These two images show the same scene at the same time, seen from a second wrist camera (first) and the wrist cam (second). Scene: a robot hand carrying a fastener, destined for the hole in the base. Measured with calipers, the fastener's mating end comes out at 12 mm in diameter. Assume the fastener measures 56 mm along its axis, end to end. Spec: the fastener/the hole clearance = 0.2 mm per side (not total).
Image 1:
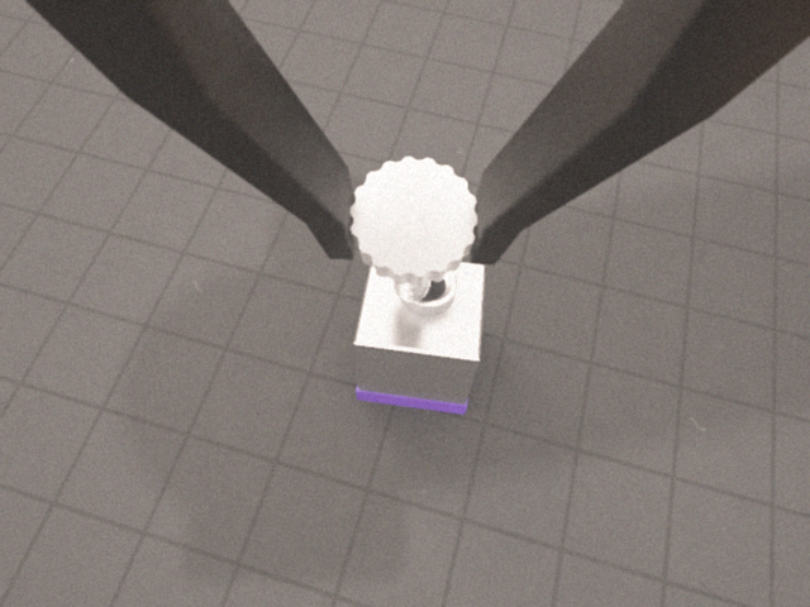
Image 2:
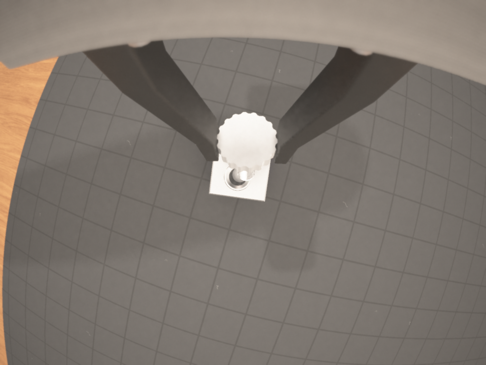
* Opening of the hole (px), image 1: (428, 281)
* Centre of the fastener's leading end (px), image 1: (411, 285)
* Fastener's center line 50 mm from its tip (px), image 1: (413, 225)
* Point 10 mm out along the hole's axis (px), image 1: (430, 262)
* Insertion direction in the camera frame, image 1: [-0.03, 0.55, 0.84]
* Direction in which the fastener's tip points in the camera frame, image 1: [0.00, 0.25, 0.97]
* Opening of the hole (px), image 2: (237, 176)
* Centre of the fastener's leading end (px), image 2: (246, 172)
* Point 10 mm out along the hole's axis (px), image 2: (236, 177)
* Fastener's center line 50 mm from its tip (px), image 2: (247, 143)
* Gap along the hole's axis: 1.9 mm
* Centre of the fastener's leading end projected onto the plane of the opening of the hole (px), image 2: (246, 172)
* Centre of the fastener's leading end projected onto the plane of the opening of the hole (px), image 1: (411, 288)

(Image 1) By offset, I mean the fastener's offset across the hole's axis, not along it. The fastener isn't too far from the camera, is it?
No, it isn't.

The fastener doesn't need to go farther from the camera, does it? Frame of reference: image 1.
Yes, it does.

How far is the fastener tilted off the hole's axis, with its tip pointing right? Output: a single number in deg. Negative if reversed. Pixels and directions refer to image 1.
0

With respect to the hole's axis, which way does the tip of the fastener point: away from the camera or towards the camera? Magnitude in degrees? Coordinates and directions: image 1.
Away, 19 deg

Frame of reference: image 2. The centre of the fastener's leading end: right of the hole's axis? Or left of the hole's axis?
Right
